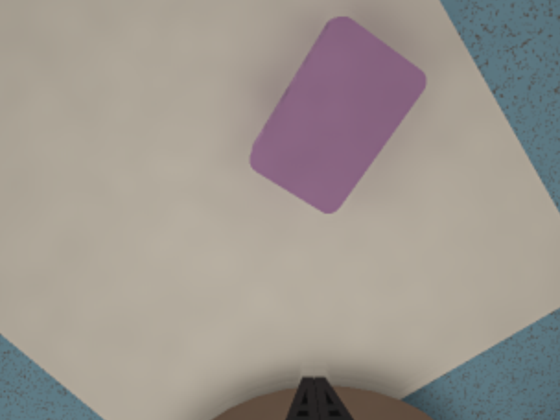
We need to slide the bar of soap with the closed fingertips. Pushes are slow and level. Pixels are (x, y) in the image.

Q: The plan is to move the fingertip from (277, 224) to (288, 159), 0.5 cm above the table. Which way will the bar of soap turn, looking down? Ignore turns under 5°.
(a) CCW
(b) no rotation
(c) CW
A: c

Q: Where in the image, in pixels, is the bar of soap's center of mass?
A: (333, 118)

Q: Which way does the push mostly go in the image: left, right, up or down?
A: up
